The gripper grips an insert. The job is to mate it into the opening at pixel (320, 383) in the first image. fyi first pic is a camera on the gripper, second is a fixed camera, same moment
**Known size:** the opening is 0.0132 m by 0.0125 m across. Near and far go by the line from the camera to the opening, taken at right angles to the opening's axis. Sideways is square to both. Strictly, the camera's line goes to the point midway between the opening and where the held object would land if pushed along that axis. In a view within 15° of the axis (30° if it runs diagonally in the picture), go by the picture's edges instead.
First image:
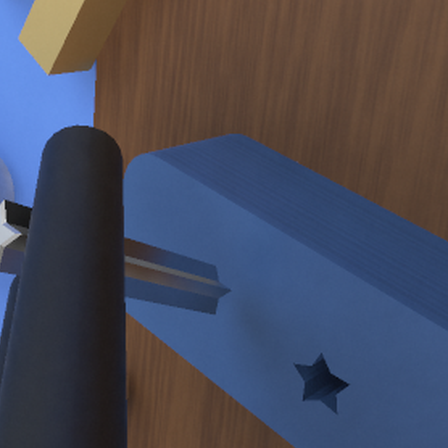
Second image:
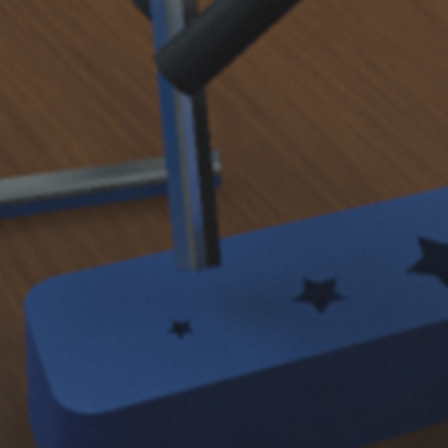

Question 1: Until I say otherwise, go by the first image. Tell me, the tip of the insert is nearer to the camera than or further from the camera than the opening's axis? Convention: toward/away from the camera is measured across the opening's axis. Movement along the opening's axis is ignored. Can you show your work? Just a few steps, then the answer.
The first image: leading end at (209, 290), opening at (320, 383)
The second image: leading end at (199, 267), opening at (320, 293)
Let g be the gap along the axis, d the offset away from the first image's camera, and s the offset downward in the first image
s ≈ -27.1 mm
In the first image it looks 8.3 mm out along the axis: 0.64 g + 0.77 d + 0.09 s = 8.3
In the second image it looks 4.6 mm out along the axis: 0.73 g - 0.67 d - 0.11 s = 4.6
Solving: g = 8.5 mm, d = 6.9 mm
Answer: Further
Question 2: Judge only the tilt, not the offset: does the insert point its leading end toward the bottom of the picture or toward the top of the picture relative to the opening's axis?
Down
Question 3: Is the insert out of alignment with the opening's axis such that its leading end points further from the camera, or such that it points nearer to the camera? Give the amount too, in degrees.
23° further
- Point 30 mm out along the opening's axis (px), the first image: (232, 439)
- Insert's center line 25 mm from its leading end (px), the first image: (153, 276)
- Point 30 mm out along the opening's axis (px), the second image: (327, 195)
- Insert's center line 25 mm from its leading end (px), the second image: (190, 161)
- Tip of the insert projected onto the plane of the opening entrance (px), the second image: (199, 295)
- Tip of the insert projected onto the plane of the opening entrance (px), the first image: (233, 280)
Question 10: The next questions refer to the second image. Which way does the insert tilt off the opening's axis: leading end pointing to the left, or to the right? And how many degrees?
8° right
